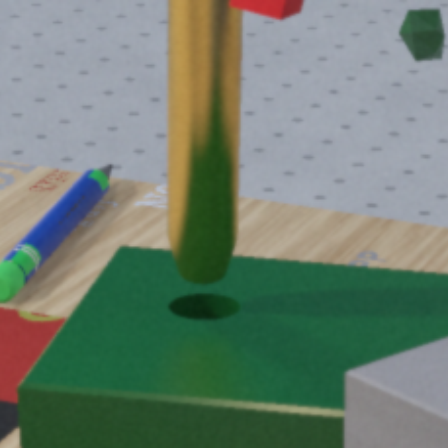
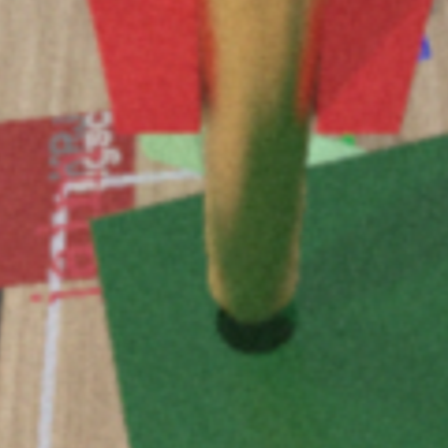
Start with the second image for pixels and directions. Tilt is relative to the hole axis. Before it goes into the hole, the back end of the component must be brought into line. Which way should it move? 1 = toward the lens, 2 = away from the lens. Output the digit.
2
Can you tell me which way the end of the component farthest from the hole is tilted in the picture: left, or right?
Right
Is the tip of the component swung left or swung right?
It's swung left.
